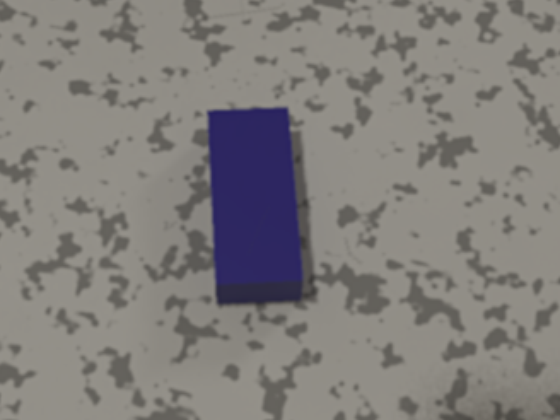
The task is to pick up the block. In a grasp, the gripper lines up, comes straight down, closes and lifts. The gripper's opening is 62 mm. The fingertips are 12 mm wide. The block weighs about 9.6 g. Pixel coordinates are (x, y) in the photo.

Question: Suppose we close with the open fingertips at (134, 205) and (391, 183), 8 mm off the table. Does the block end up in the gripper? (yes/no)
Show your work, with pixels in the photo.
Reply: Way in: clear.
The fingers overlap it by 3 mm from their tips.
Width at the pads: 20 mm
Once gripped, the pads press on it head-on.
Weight: about 9.6 g
Center of mass: (253, 203), 1 mm horizontally from the middle of where it's gripped
The pads can hold that.
Answer: yes
